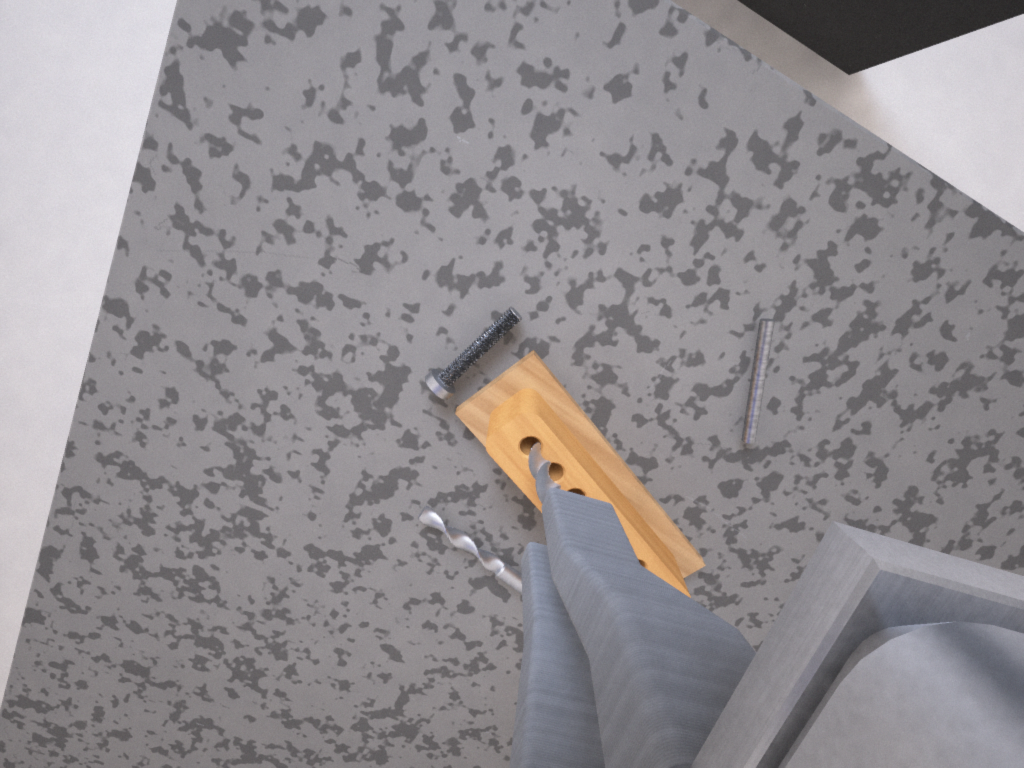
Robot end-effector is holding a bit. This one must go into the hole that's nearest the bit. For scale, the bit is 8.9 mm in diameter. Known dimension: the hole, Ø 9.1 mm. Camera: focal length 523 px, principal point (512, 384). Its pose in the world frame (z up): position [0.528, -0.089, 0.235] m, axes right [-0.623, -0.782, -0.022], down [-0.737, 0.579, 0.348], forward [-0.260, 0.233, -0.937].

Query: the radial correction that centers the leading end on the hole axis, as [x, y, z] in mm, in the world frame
[1.5, 1.1, 0.0]
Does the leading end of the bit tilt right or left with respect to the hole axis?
left
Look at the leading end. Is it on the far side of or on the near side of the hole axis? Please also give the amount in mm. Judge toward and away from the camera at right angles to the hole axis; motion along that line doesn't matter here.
far side, 1 mm
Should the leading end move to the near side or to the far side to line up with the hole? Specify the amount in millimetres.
near side, 1 mm
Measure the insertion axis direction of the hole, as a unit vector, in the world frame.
[0.00, 0.00, -1.00]
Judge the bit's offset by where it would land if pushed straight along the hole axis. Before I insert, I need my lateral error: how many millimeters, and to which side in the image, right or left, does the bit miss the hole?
2 mm, right
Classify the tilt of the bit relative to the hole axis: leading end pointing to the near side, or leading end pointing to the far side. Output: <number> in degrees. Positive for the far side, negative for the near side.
7.1
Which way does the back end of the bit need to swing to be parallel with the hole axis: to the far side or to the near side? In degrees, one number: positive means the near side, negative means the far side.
-7.1
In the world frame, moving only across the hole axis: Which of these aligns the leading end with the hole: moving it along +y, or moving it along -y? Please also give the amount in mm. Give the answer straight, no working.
+y, 1 mm
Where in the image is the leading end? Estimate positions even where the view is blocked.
(534, 451)
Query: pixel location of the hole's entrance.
(530, 447)
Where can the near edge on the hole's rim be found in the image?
(530, 437)
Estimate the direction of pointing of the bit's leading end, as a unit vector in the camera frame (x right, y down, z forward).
[-0.09, -0.23, 0.97]
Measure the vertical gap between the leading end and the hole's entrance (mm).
3 mm
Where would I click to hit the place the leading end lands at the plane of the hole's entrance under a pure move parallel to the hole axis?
(534, 448)
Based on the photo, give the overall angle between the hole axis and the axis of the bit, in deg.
9.6°
